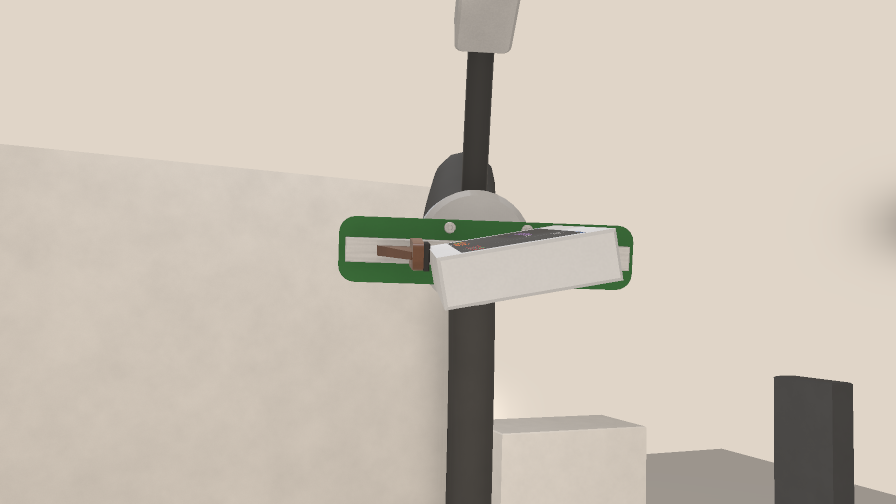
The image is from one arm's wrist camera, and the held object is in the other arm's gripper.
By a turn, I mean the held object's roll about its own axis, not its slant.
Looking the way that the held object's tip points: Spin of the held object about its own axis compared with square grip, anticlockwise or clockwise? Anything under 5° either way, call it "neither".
clockwise
